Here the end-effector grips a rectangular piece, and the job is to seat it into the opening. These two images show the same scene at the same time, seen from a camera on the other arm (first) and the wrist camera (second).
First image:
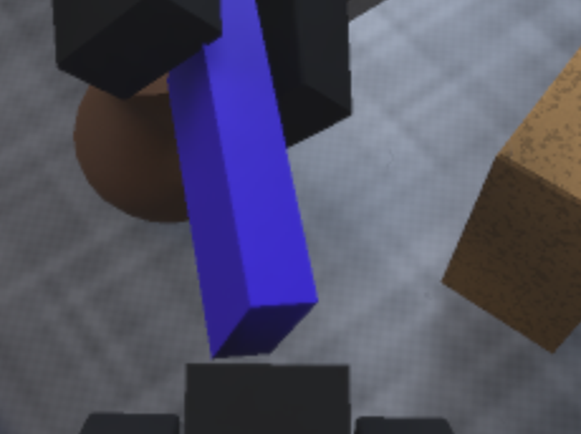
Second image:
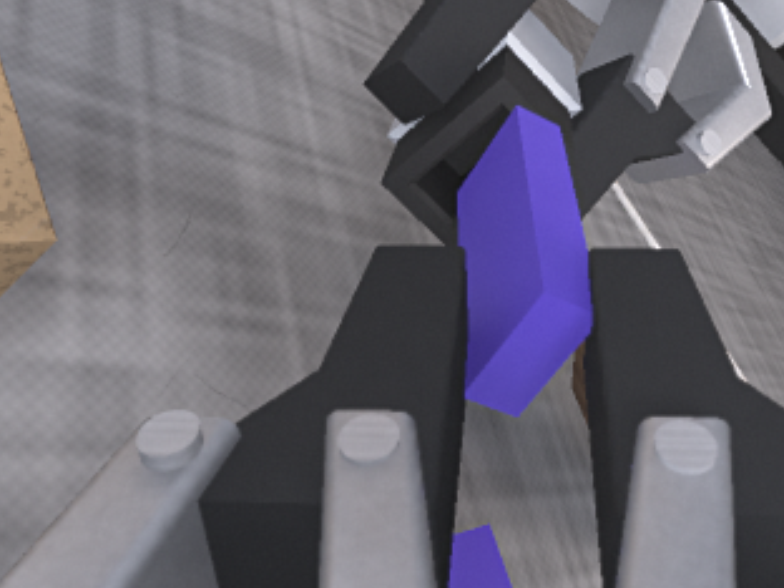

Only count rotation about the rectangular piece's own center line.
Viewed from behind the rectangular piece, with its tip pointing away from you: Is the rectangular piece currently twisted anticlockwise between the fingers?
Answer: no
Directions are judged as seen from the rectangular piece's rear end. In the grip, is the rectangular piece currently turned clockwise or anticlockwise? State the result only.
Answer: clockwise
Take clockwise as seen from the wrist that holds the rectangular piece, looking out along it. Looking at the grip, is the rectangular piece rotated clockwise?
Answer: yes
